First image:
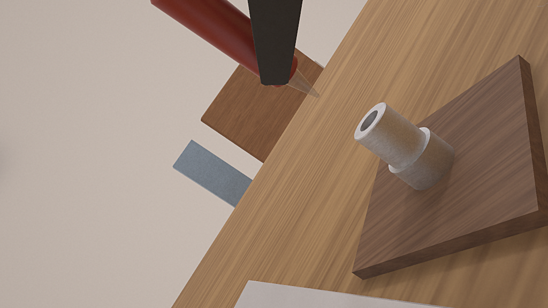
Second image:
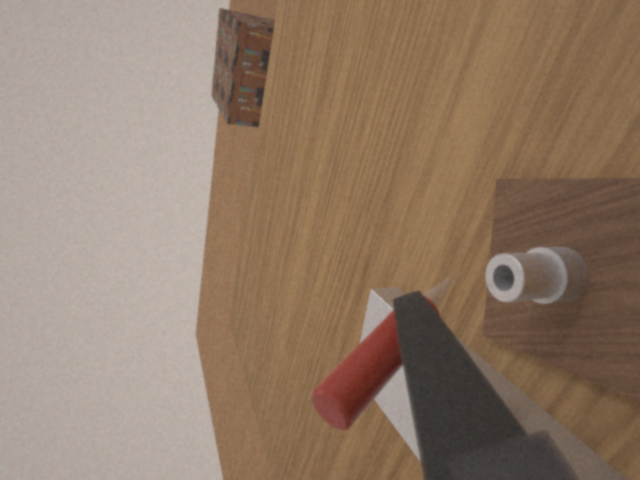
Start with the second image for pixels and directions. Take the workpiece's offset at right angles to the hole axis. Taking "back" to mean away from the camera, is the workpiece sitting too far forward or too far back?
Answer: too far back
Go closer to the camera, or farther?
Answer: Closer.
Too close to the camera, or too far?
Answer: Too far.
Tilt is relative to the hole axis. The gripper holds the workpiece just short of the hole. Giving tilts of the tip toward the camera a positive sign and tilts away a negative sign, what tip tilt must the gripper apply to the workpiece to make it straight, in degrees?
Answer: +15°
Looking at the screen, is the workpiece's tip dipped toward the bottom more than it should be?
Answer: No
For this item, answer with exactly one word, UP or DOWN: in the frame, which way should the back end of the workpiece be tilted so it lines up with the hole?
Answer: UP
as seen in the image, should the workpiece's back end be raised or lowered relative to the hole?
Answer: it should be raised.
